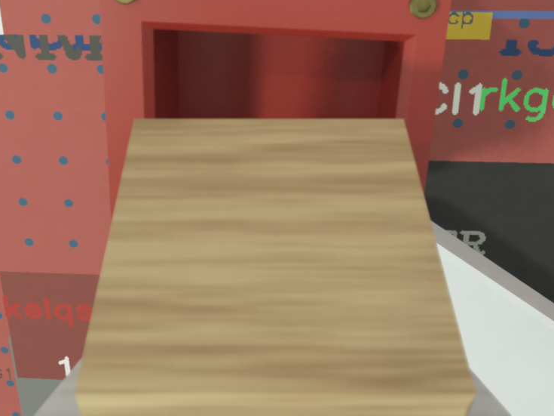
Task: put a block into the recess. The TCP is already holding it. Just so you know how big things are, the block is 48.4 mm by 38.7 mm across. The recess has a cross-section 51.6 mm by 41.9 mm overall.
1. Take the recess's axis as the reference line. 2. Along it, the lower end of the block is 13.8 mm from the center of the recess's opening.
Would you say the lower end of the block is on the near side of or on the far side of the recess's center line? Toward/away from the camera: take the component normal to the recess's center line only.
far side

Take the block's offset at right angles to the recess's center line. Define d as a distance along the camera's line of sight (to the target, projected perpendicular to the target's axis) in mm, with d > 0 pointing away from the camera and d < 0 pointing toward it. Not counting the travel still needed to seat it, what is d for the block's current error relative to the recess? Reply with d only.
6.8

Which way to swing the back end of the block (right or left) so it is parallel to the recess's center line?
left

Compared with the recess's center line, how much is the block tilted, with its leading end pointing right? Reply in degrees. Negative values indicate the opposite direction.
-5

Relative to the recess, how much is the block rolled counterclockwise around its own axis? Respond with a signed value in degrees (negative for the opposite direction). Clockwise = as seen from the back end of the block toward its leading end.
1

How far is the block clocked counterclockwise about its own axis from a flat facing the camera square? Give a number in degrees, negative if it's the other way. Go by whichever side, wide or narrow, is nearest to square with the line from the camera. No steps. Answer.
-1

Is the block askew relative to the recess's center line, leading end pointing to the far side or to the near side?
near side
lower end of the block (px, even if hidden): (267, 191)
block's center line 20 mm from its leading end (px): (269, 272)
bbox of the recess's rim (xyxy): [151, 31, 405, 226]
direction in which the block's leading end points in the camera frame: [0.00, -0.64, 0.77]
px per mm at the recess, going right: 4.7
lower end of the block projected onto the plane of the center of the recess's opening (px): (270, 162)
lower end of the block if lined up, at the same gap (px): (269, 160)
